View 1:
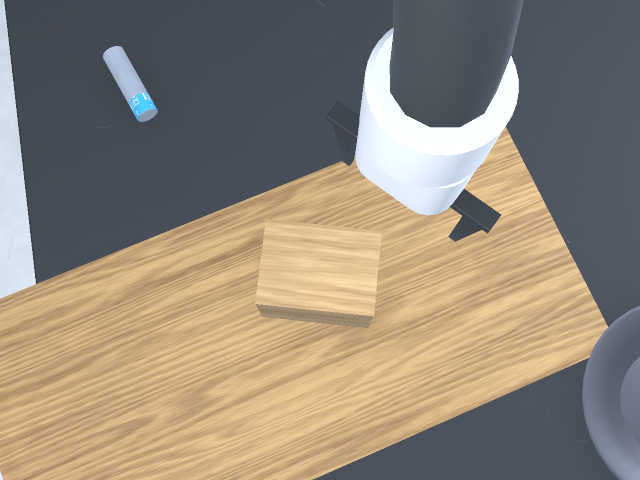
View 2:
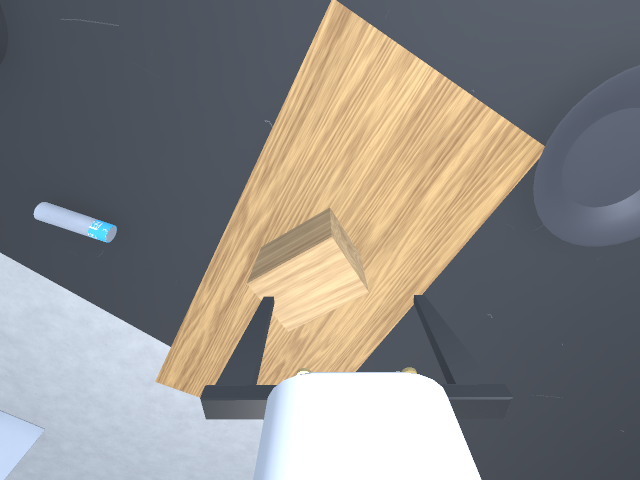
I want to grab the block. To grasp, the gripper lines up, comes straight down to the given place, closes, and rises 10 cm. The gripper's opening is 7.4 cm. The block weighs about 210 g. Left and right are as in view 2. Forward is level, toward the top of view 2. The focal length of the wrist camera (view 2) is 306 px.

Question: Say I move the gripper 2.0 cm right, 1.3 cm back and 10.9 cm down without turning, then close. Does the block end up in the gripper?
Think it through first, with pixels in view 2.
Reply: Open fingertips: (315, 235) and (400, 234)
Their height above the table: 4.2 cm
Way in: a finger hits the block at (309, 248).
Answer: No

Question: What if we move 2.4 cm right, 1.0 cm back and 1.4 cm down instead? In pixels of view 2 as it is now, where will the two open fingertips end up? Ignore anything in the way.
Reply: (320, 299) and (446, 298)

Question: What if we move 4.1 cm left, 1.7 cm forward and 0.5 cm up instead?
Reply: (188, 277) and (338, 276)
